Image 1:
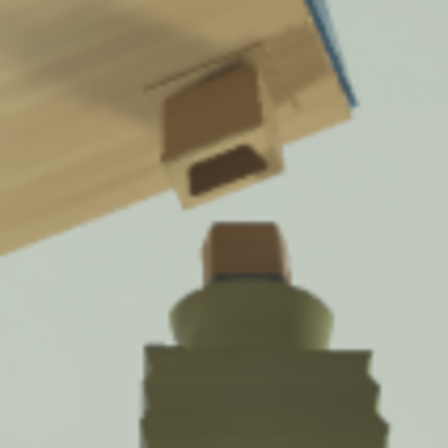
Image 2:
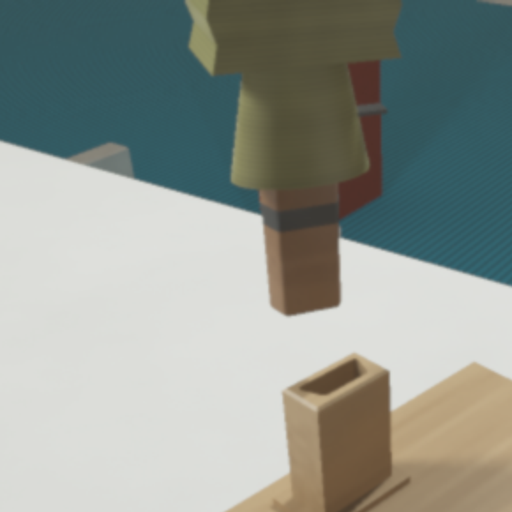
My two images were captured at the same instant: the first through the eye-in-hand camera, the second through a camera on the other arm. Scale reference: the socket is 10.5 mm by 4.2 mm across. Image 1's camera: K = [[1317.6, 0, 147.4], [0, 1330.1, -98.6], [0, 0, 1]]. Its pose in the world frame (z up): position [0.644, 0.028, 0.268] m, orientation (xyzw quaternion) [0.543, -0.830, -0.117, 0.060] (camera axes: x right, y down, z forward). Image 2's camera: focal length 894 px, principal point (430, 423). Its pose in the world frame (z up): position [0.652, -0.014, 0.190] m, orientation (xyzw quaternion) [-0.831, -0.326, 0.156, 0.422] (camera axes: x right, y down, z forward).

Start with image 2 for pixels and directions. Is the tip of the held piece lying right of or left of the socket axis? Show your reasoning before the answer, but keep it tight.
Tip at (309, 306), socket at (336, 378)
Gap along the axis ≈ 9.8 mm
Pushed straight in, it lands at (314, 369)
Its miss has a component of 22.0 px left
Scale that way ≈ 7.42 px/mm
Offset = 22.0 / 7.42 = 3.0 mm
Answer: Left
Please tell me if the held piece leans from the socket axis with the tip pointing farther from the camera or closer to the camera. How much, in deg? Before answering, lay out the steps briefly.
If it were straight, the held piece would be seen about 61° from end-on
It's seen about 60° from end-on
Its rear end leans 61 - 60 = 1° closer to the camera, so its tip points farther from the camera
Answer: 1° farther
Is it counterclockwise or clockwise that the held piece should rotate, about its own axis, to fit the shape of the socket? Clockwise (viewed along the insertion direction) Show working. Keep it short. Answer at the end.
Across its tip, its midline runs from (275, 312) to (342, 299)
Matched to the socket, that would run from (282, 318) to (335, 294)
So it's rolled about 23° clockwise
Answer: Counterclockwise
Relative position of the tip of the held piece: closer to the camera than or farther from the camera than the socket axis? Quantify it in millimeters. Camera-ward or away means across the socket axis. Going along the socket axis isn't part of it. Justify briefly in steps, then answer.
Image 2: tip at (309, 306), socket at (336, 378)
Image 1: tip at (244, 234), socket at (223, 168)
Let g be the gap along the axis, d the offset away from image 2's camera, and s the offset to the right in image 2
s ≈ -3.0 mm
In image 2 it looks 9.5 mm out along the axis: 0.83 g + 0.55 d + 0.01 s = 9.5
In image 1 it looks 7.4 mm out along the axis: 0.45 g + 0.84 d - 0.31 s = 7.4
Solving: g = 9.9 mm, d = 2.4 mm
Answer: 2.4 mm farther
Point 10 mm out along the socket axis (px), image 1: (226, 209)
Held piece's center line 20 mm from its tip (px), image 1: (251, 332)
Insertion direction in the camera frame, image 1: [0.03, -0.26, 0.97]
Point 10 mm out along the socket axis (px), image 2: (333, 313)
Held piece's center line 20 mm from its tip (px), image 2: (300, 156)
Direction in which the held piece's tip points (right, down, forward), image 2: [-0.03, 0.79, 0.61]
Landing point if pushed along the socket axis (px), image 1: (241, 193)
